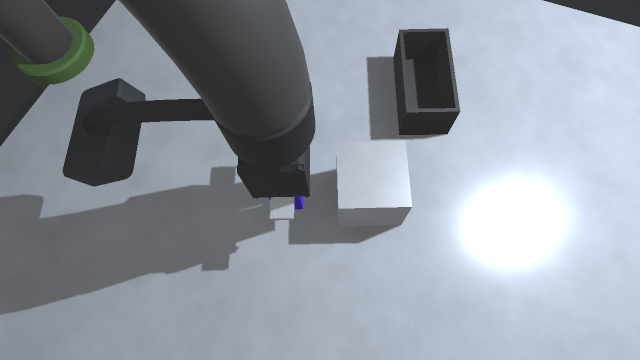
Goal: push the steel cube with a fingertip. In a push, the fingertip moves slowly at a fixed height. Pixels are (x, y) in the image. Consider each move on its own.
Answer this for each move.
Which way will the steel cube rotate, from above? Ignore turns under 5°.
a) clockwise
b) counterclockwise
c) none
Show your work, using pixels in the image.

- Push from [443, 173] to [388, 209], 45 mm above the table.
Center of mass: [370, 185]
Looking along the push, its line passes 31 mm left of the center of mass.
Pushing on the left turns it clockwise.
Answer: a

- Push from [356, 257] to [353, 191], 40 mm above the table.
Center of mass: [370, 185]
Looking along the push, its line passes 17 mm left of the center of mass.
Pushing on the left turns it clockwise.
Answer: a

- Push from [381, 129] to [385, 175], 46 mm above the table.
Center of mass: [370, 185]
Looking along the push, its line passes 13 mm left of the center of mass.
Pushing on the left turns it clockwise.
Answer: a
